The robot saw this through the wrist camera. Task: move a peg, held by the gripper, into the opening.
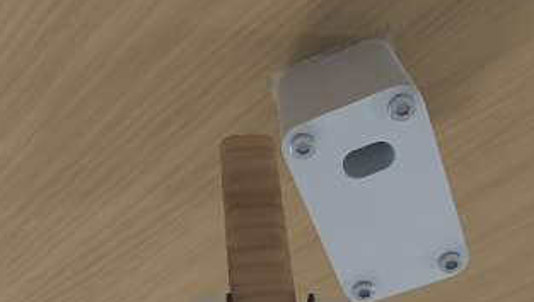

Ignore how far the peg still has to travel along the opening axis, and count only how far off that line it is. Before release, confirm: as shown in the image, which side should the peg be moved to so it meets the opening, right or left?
Right
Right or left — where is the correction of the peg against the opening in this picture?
Right
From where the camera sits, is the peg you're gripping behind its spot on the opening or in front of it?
In front
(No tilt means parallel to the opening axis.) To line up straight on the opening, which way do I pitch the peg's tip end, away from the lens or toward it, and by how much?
Away from the lens, 24°
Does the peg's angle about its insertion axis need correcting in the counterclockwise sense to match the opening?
Yes.
